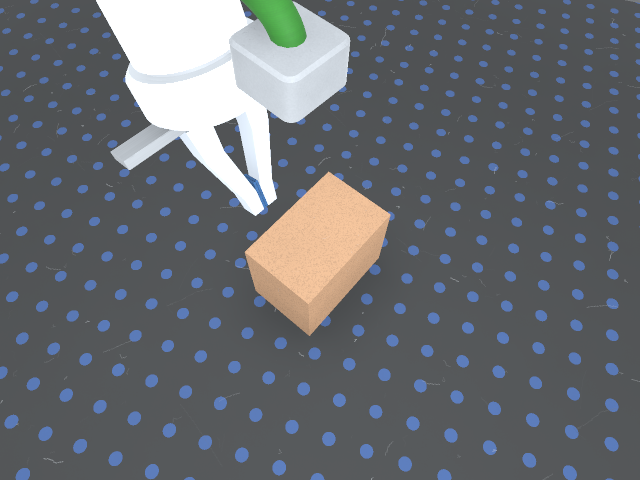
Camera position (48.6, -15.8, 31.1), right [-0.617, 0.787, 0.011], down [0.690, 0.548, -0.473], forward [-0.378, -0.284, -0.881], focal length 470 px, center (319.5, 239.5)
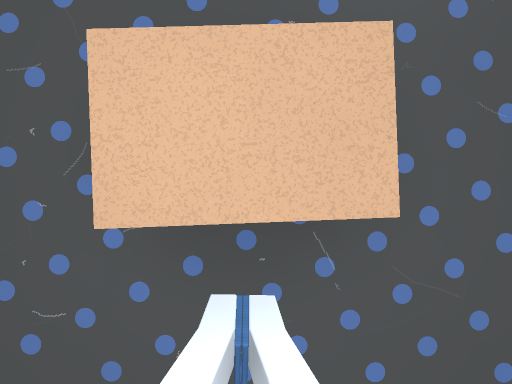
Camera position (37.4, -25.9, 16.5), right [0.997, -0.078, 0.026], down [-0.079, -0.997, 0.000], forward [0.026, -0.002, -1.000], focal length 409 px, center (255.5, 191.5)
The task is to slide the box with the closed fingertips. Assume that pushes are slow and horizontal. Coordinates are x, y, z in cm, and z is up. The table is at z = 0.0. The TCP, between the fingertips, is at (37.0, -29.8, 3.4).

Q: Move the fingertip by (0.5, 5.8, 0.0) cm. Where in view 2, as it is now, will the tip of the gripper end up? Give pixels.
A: (245, 130)

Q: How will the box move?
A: It slides along with almost no turn.
